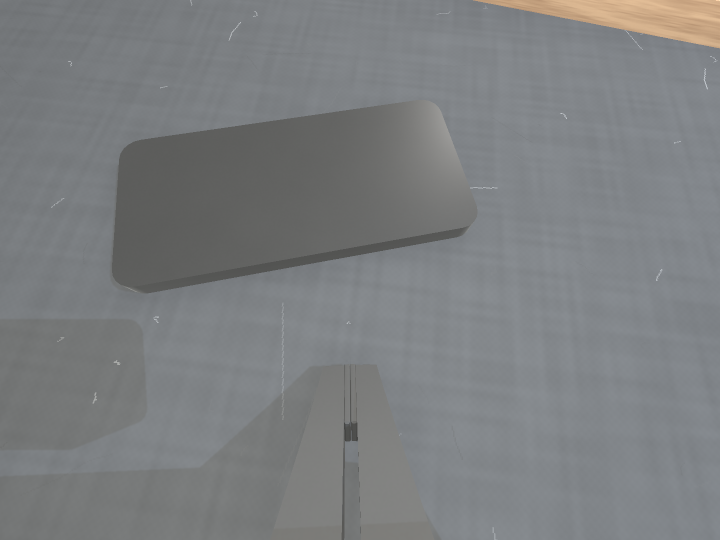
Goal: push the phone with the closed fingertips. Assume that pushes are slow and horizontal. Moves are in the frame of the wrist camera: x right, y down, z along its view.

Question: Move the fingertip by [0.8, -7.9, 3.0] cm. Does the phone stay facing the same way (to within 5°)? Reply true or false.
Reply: false

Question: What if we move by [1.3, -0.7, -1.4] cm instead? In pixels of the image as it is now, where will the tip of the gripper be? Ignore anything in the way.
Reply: [393, 364]

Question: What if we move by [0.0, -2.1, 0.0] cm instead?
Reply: [350, 311]
